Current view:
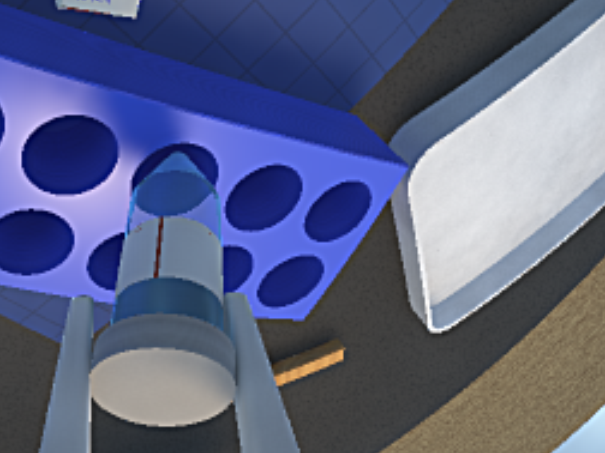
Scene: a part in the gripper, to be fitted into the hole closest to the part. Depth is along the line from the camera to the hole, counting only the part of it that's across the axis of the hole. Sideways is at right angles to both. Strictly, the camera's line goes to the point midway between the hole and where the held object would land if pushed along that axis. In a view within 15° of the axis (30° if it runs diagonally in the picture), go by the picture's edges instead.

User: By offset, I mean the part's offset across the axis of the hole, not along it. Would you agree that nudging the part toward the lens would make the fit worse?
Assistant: Yes
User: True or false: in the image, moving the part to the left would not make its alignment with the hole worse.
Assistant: True
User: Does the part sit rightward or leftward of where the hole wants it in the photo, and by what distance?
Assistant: Rightward, 4 mm
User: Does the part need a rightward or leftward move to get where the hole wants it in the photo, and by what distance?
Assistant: Leftward, 4 mm
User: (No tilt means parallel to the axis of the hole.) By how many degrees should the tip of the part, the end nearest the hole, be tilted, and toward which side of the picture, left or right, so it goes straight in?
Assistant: 17° to the left
